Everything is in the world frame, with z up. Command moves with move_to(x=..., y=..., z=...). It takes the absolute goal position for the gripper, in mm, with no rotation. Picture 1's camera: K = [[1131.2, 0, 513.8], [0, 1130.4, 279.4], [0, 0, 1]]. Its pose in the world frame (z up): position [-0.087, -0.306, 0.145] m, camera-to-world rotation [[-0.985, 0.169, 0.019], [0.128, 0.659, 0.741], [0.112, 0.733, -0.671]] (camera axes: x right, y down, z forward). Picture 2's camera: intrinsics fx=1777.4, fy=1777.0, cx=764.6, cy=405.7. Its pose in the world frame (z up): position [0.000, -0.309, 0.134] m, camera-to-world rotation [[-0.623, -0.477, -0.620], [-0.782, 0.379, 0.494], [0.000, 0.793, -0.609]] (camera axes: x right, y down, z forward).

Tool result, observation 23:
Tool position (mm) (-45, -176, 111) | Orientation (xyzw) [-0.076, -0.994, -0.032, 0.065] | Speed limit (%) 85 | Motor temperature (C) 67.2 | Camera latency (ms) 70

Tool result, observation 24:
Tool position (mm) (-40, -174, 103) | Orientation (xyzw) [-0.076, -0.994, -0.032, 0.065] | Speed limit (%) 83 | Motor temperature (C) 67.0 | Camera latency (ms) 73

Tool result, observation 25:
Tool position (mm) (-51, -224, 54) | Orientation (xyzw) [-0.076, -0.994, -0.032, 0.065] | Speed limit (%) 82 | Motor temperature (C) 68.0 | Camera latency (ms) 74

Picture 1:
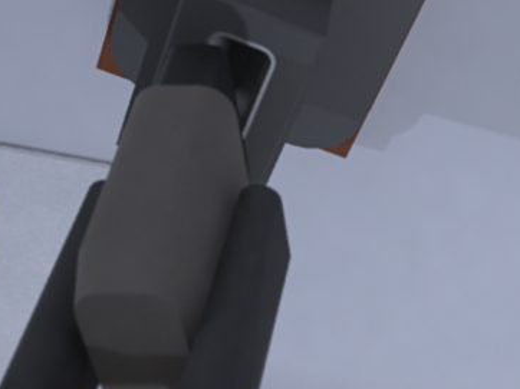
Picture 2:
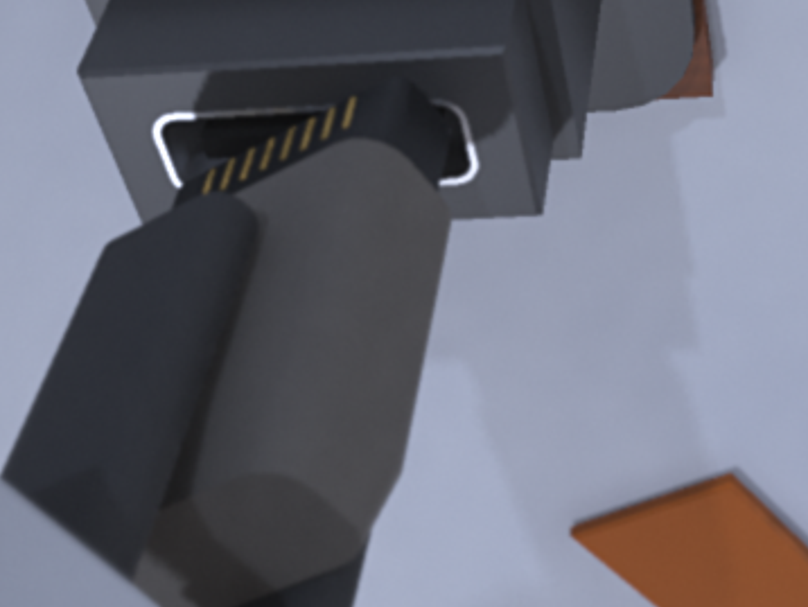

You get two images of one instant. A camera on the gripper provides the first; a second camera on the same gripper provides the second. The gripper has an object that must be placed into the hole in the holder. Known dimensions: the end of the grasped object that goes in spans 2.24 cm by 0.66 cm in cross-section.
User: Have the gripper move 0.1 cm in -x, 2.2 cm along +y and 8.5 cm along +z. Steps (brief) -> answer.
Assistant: Now at (-51, -224, 54)
Move by (-1, 22, 85)
x: -51 - 1 = -52
y: -224 + 22 = -202
z: 54 + 85 = 139
Answer: move_to(x=-52, y=-202, z=139)
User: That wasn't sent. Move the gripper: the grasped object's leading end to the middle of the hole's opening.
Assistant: move_to(x=-51, y=-224, z=53)
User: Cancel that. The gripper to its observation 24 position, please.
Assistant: move_to(x=-40, y=-174, z=103)
